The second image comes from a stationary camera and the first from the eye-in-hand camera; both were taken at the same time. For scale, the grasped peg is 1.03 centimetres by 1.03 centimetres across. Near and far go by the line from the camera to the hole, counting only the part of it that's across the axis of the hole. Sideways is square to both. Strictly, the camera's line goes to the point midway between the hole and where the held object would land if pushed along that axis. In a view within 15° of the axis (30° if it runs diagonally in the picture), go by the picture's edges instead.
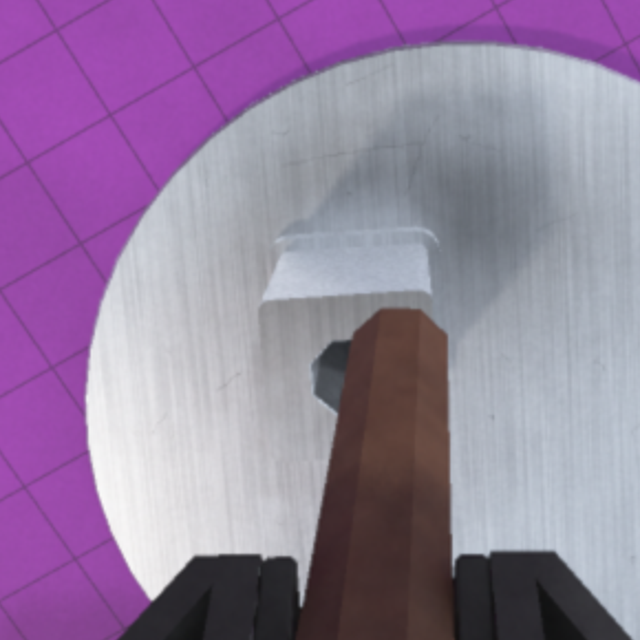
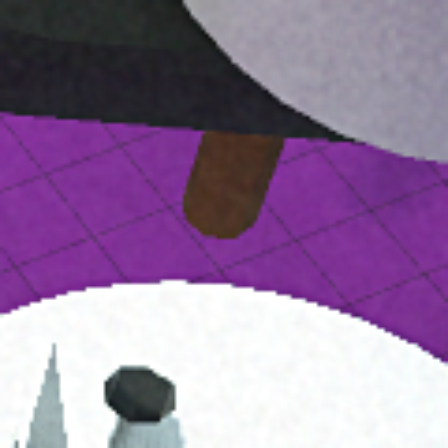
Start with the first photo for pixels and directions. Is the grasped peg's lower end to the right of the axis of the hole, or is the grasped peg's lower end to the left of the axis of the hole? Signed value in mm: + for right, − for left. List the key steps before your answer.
Tip at [400, 349], hole at [350, 377]
Gap along the axis ≈ 26.5 mm
Pushed straight in, it lands at [400, 276]
Its miss has a component of 42.6 px right
Scale that way ≈ 7.29 px/mm
Offset = 42.6 / 7.29 = 5.8 mm
Answer: 5.8
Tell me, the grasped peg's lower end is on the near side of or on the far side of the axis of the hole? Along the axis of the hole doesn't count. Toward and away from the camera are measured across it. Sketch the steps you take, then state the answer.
The first photo: tip at [400, 349], hole at [350, 377]
The second photo: tip at [218, 211], hole at [140, 394]
Let g be the gap along the axis, d the offset away from the first photo's camera, and s the offset to the right in the first photo
s ≈ 5.8 mm
In the first photo it looks -3.5 mm out along the axis: 0.39 g + 0.92 d - 0.05 s = -3.5
In the second photo it looks 28.8 mm out along the axis: 0.62 g - 0.76 d + 0.19 s = 28.8
Solving: g = 26.6 mm, d = -14.8 mm
Answer: Near side
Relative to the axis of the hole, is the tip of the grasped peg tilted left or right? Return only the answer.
Right
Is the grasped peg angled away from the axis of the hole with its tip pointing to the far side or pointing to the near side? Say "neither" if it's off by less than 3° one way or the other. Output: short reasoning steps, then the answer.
Tip at [400, 349]
30 mm back along its center line: [386, 517]
If it were straight, that would be at [400, 487]
The difference has a component of 31.5 px to the far side
At about 11.48 px/mm, that's 31.5 / 11.48 = 2.7 mm
Its back end leans asin(2.7 / 30) = 5° that way, so its tip points to the near side
Answer: Near side
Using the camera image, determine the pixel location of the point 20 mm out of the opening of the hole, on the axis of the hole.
[342, 444]
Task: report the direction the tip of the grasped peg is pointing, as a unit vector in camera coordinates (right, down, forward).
[-0.01, -0.25, 0.97]
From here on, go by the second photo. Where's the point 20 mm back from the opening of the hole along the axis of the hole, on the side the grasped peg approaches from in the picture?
[167, 312]
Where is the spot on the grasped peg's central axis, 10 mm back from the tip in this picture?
[232, 171]
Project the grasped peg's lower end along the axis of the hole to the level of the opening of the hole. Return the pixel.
[179, 322]
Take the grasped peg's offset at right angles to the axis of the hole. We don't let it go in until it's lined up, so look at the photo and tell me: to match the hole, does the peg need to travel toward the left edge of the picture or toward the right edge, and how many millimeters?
Toward the left edge, 2.1 mm
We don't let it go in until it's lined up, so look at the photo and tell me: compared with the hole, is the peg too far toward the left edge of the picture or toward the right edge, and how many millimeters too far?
Toward the right edge, 2.1 mm
